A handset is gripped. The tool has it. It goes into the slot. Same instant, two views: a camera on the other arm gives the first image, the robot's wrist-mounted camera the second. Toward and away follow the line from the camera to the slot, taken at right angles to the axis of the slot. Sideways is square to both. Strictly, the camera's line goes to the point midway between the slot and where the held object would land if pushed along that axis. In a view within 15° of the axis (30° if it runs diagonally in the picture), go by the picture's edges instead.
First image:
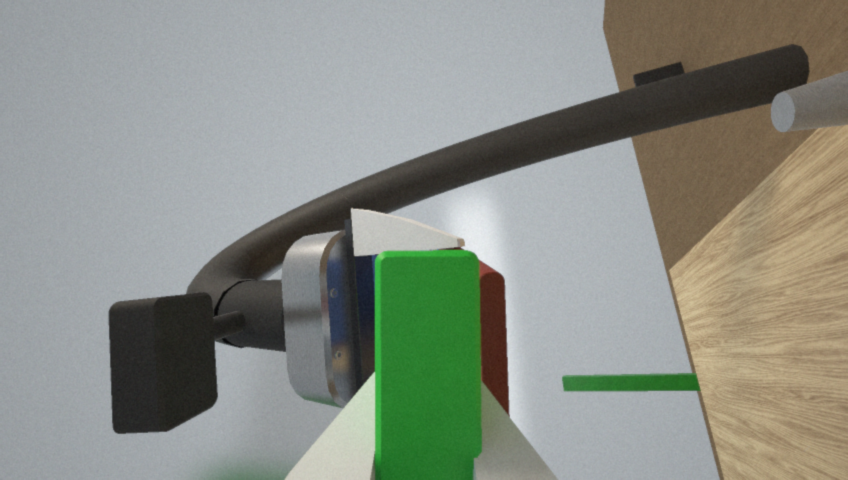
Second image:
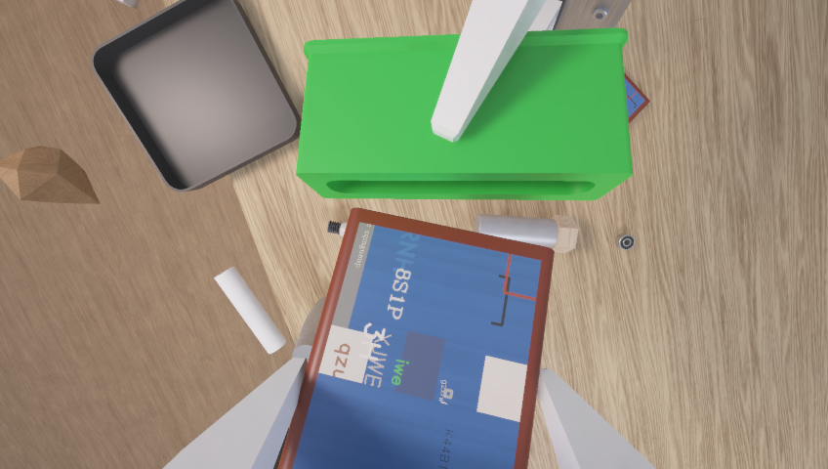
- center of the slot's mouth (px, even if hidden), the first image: (422, 378)
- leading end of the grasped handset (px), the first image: (495, 367)
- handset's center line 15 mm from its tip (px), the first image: (483, 349)
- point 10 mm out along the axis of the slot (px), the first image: (421, 369)
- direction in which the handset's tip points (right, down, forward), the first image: [0.12, 0.13, -0.98]
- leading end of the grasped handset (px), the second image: (450, 230)
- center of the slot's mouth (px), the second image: (455, 187)
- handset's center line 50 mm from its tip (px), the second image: (419, 381)
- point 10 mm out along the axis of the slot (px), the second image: (454, 223)
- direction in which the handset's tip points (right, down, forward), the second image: [0.22, -0.94, 0.25]
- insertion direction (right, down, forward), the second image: [0.04, -0.98, 0.19]
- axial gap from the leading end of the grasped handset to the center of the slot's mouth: 6.5 mm
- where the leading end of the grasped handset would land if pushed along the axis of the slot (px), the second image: (450, 212)
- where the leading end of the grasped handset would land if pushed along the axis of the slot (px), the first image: (499, 373)

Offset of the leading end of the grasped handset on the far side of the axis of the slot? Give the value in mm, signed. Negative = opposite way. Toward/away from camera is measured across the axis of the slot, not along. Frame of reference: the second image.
26.6

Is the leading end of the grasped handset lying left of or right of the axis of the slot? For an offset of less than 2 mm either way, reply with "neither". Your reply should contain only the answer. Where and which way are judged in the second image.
neither

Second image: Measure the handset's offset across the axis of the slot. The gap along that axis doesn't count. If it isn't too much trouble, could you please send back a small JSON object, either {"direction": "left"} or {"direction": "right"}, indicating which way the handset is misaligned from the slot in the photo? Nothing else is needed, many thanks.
{"direction": "left"}

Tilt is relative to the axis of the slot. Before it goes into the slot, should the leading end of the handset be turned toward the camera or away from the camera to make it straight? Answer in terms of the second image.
toward

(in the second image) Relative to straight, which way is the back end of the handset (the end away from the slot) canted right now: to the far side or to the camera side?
Camera side

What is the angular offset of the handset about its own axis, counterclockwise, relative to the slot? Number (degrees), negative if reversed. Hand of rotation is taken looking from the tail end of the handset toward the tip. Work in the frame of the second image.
-4

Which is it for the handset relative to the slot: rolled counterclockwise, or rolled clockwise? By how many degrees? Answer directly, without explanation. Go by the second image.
clockwise, 4°

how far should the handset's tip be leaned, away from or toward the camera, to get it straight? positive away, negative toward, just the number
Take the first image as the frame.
-11°
